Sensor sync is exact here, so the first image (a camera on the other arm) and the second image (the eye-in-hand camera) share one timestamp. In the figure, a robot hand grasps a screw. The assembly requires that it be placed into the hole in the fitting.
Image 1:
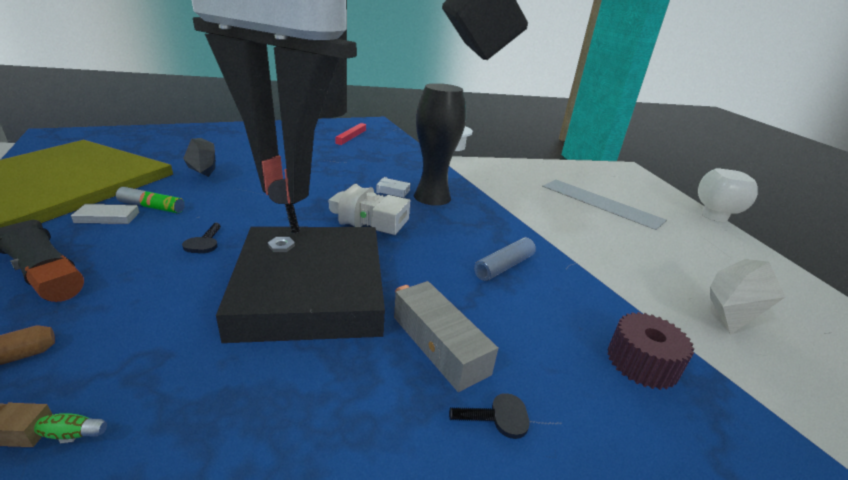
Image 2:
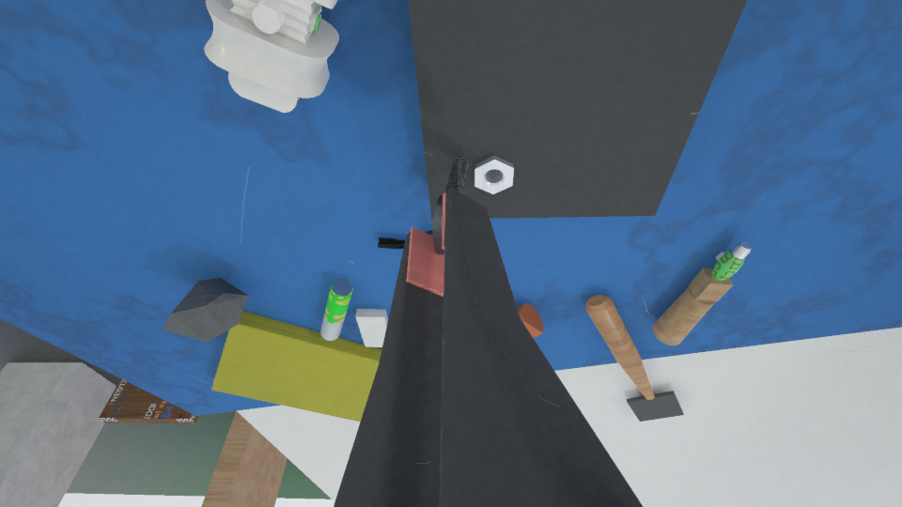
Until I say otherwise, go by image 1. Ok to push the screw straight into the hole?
No. Tilt the screw's back end 8° to the right and 12° nearer to the camera, pivoting on its tip. Shift the screw 8 mm to the left and 9 mm nearer to the camera. Then push it straight in.
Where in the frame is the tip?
(295, 232)
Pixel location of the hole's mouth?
(281, 242)
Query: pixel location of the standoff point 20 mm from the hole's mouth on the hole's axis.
(278, 209)
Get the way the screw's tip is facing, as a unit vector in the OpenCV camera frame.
[0.12, 0.92, 0.36]
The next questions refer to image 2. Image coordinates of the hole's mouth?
(494, 177)
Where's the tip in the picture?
(460, 162)
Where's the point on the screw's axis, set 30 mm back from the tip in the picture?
(439, 244)
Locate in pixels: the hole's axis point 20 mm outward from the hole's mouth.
(497, 221)
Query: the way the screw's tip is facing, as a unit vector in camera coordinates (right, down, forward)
[0.21, -0.83, 0.51]
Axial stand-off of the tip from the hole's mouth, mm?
1 mm
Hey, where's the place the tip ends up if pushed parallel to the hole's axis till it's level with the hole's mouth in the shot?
(460, 161)
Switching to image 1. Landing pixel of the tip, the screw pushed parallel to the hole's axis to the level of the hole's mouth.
(295, 233)
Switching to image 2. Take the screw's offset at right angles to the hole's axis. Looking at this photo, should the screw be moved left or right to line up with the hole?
It should be moved right.
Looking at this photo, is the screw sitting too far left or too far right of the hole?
It's sitting too far left.
